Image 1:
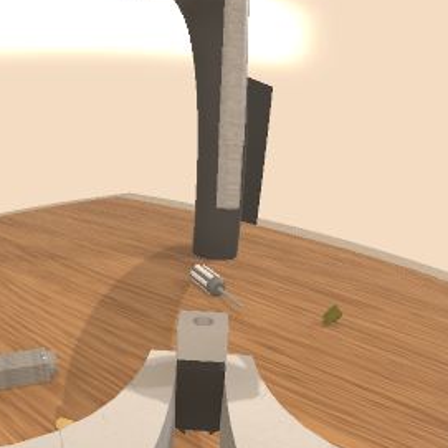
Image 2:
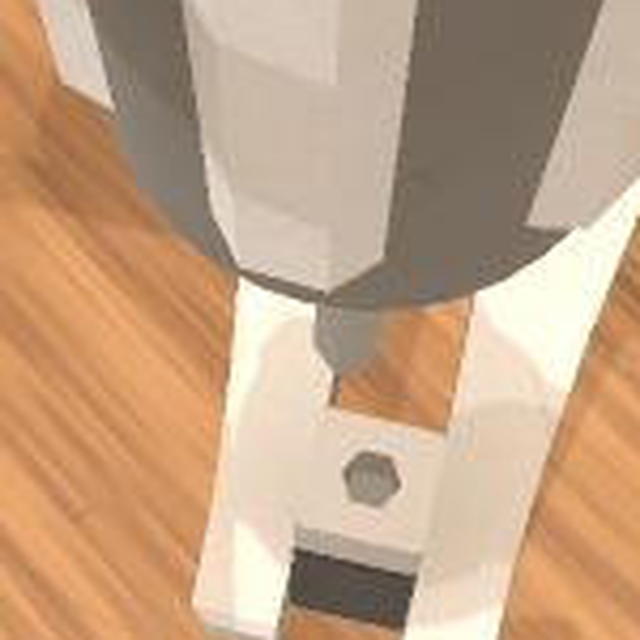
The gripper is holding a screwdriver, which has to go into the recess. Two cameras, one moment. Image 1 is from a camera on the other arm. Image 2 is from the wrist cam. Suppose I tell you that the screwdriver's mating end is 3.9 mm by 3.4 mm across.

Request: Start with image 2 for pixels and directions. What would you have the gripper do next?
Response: Swing the screwdriver's rear end 7.5 deg farther from the camera, pivoting on its tip. Roll it 19.5 deg clockwise, as seen from its rear end. Move the screwdriver 2.7 mm right and 1.7 mm closer to the camera. Then guide it straight in.
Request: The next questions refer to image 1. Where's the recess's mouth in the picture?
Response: [203, 321]
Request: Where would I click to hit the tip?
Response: [228, 208]
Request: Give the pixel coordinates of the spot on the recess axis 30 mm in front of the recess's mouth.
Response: [213, 146]
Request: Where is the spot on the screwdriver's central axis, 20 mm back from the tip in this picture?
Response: [233, 83]
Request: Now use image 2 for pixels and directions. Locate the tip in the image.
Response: [346, 344]
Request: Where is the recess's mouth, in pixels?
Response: [371, 478]
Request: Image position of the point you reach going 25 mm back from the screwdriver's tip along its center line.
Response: [356, 232]
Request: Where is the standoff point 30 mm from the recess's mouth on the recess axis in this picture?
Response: [397, 320]
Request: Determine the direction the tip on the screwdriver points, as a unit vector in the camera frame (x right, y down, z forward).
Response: [-0.01, 0.41, 0.91]
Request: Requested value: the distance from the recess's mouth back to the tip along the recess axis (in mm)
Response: 20.5
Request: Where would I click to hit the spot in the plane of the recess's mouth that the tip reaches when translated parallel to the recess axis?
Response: [335, 448]
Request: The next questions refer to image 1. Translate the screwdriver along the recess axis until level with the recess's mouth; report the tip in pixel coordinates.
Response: [219, 325]
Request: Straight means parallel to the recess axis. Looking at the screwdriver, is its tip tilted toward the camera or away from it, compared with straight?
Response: toward
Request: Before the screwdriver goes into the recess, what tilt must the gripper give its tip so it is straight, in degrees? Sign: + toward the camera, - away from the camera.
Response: -7.5°
